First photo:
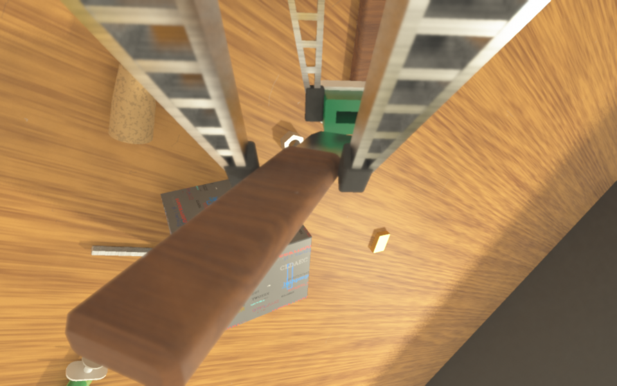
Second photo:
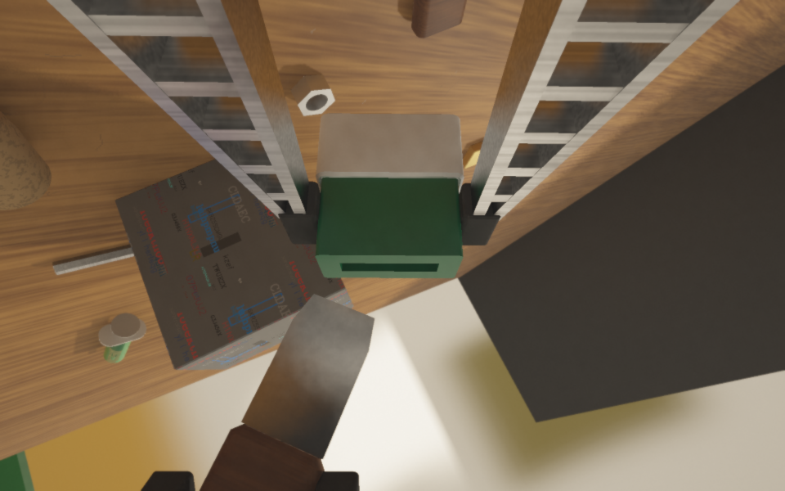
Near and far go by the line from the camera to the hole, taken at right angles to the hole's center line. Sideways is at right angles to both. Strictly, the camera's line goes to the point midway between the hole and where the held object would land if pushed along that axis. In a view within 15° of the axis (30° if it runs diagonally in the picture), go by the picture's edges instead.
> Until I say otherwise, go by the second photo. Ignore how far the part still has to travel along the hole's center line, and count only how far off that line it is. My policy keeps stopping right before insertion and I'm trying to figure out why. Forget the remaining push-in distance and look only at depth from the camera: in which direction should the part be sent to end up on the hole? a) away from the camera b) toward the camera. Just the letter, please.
b
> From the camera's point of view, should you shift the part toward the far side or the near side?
The near side
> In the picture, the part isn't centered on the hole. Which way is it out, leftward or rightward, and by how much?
Leftward, 11.2 mm
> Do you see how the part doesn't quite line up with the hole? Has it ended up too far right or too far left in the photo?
It's ended up too far left.
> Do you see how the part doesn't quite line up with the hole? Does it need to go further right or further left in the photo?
It needs to go further right.
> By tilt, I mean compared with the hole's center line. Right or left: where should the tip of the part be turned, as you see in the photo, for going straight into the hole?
left
